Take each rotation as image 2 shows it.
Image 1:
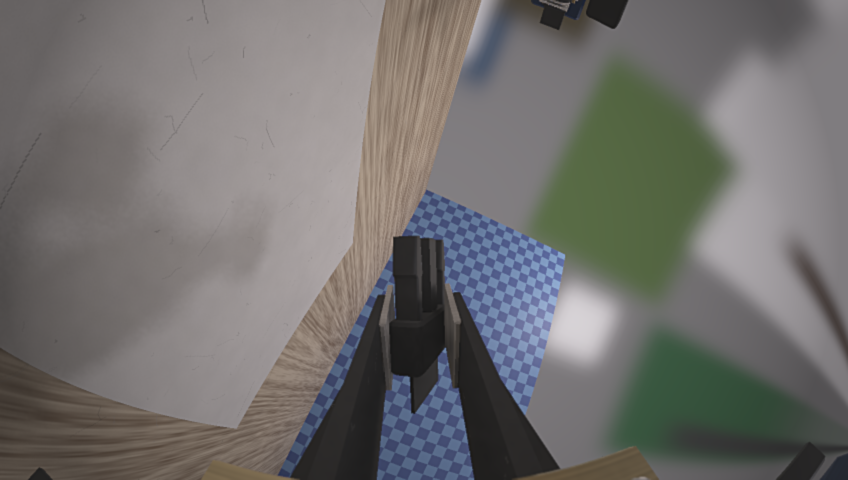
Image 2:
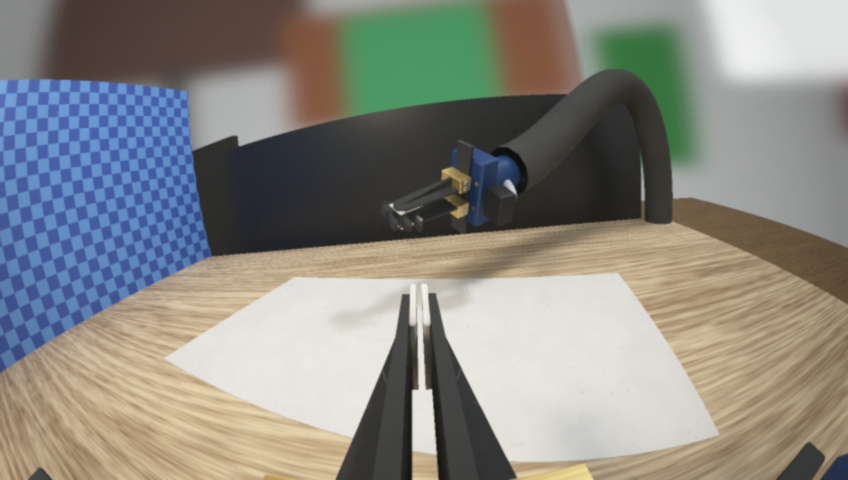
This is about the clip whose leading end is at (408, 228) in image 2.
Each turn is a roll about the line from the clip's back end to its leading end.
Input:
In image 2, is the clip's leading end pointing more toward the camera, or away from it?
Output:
toward

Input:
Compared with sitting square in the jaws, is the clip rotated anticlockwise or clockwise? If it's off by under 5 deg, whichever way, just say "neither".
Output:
clockwise

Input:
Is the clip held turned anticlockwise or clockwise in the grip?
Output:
clockwise
